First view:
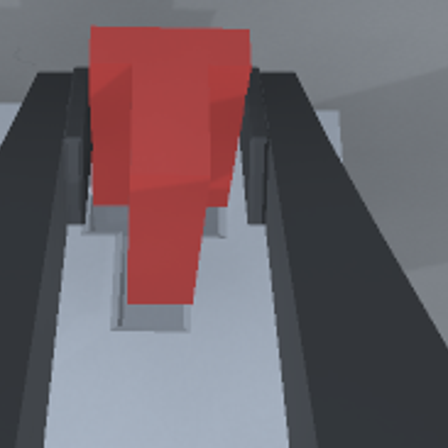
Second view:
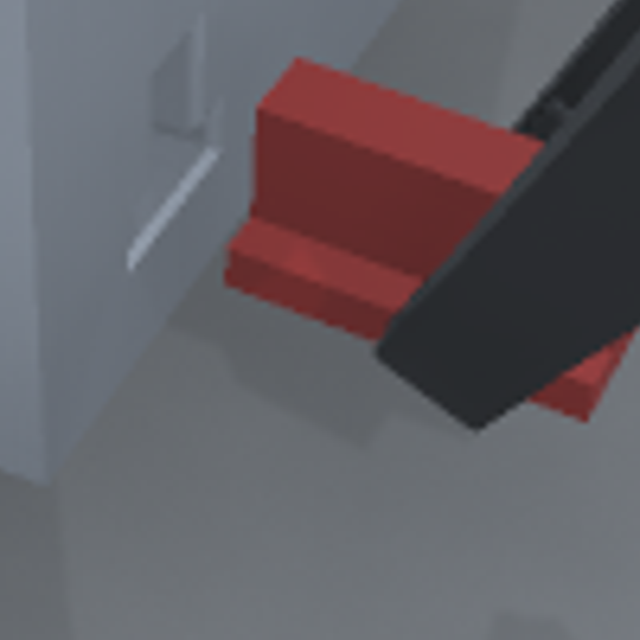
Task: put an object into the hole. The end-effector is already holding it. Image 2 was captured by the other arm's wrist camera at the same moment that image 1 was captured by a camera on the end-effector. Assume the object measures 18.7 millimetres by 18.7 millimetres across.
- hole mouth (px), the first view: (153, 256)
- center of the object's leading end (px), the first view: (159, 236)
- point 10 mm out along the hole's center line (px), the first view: (152, 228)
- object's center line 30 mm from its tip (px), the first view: (167, 130)
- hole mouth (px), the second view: (177, 129)
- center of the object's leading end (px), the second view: (272, 156)
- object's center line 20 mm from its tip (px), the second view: (462, 225)
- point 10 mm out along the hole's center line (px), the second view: (268, 158)
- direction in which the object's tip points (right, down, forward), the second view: [-0.91, -0.33, 0.24]
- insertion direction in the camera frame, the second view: [-0.93, -0.30, 0.22]
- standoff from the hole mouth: 11 mm
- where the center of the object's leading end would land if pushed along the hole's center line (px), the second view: (172, 124)
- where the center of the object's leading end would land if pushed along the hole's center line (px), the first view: (160, 266)
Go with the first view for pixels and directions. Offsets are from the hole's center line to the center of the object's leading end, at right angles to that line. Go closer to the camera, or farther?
Farther.
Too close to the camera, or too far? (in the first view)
Too close.
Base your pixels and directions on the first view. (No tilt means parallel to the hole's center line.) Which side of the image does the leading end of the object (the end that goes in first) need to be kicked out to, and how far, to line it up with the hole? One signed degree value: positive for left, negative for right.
-2°
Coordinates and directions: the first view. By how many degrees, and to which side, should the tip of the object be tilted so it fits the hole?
2° to the right
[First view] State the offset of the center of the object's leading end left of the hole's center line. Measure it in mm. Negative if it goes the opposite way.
-1
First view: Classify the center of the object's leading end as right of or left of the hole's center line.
right
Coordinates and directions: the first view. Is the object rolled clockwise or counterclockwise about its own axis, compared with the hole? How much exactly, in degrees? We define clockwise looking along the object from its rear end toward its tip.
counterclockwise, 2°
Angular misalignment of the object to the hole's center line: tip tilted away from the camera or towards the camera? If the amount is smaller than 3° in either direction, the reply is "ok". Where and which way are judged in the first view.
ok
